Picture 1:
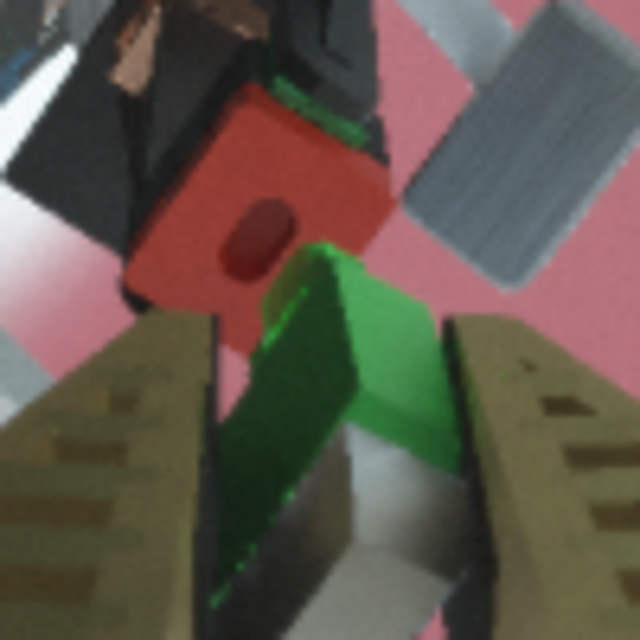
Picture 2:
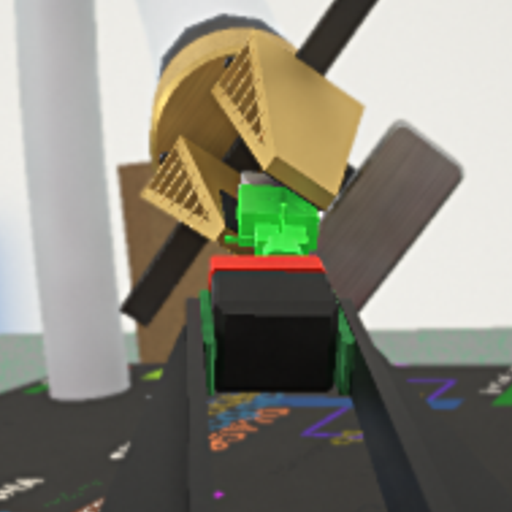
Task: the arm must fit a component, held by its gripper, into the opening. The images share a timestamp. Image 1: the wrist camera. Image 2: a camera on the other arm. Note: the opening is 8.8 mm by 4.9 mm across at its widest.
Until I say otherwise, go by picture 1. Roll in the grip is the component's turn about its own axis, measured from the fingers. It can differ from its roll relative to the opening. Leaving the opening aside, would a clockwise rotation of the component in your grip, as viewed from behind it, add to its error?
Yes

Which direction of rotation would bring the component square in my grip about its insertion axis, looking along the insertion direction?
Counterclockwise

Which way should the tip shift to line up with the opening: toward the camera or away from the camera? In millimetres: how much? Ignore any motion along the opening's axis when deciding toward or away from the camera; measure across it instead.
away, 4.7 mm

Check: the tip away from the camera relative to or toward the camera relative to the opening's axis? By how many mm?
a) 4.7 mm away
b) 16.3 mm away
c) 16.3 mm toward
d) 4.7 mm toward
d

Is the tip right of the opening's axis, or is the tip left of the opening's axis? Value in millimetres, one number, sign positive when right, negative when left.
3.4

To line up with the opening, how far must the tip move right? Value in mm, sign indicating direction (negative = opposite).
-3.4

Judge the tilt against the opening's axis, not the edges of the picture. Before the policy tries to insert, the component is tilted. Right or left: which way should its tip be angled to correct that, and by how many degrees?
Right, 3 degrees

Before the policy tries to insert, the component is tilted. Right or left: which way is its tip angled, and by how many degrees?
Left, 3 degrees

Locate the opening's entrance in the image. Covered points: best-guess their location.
(258,241)

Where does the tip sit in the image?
(299,285)

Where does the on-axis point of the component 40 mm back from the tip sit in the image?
(342,544)

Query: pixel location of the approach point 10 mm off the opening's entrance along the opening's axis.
(256,285)

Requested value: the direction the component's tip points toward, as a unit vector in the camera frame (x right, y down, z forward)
[-0.07, -0.22, 0.97]

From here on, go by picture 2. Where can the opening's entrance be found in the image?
(264,298)

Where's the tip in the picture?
(283,260)

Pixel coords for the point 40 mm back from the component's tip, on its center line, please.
(273,199)

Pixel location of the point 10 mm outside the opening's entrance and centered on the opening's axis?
(259,279)

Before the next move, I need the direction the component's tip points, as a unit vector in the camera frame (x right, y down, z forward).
[-0.04, 0.40, -0.92]

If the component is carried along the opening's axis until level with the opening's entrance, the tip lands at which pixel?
(295,296)

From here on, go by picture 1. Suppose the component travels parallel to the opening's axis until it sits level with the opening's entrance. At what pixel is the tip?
(298,192)
